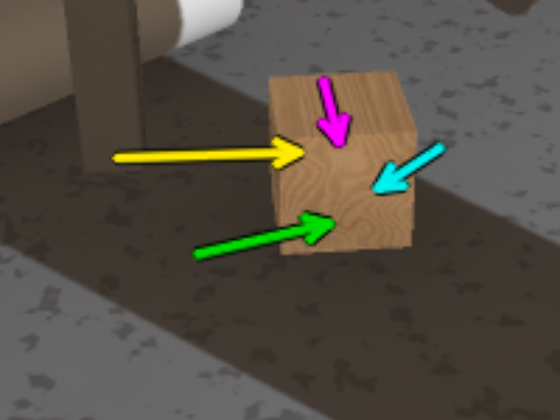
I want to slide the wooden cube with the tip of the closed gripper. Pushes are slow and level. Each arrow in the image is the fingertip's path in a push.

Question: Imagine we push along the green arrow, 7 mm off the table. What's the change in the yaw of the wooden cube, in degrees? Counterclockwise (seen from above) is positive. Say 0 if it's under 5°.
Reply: 23
